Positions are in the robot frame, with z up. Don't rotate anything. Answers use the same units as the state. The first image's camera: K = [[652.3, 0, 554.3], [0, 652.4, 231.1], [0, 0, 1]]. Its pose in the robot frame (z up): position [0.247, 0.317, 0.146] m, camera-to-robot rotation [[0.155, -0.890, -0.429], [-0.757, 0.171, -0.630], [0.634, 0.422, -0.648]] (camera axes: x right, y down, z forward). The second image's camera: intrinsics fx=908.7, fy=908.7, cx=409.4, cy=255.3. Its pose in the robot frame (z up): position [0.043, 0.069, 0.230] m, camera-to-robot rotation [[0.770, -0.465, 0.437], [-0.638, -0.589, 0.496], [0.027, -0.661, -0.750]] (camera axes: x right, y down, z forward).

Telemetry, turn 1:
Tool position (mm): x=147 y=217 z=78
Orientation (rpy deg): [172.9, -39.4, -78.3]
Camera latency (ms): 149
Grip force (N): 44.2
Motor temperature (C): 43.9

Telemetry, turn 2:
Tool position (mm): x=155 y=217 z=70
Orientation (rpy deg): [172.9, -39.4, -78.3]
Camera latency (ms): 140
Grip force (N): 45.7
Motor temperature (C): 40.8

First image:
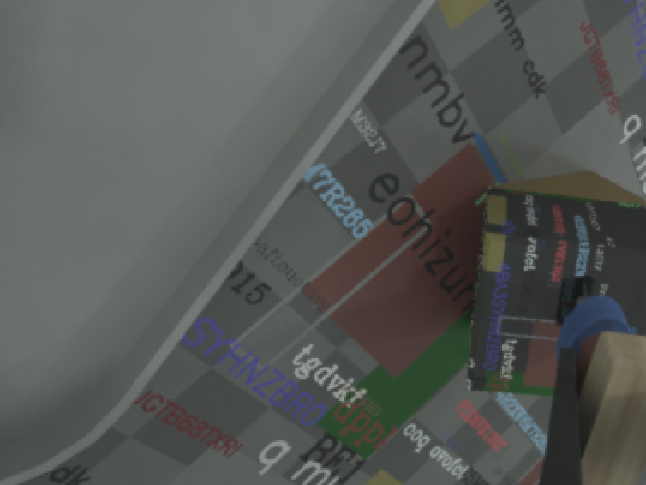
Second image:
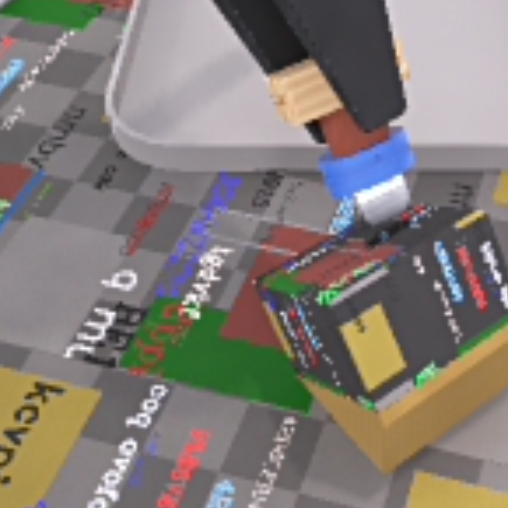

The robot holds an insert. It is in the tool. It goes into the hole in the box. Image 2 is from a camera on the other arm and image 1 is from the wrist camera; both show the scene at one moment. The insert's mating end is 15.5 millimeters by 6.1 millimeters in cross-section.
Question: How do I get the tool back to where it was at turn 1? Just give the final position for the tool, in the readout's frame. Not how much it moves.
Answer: x=147 y=217 z=78

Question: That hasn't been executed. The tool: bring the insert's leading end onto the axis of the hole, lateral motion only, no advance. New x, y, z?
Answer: x=155 y=218 z=69

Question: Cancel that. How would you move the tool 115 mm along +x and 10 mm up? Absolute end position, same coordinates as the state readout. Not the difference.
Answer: x=270 y=217 z=80

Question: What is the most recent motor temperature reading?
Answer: 40.8 C
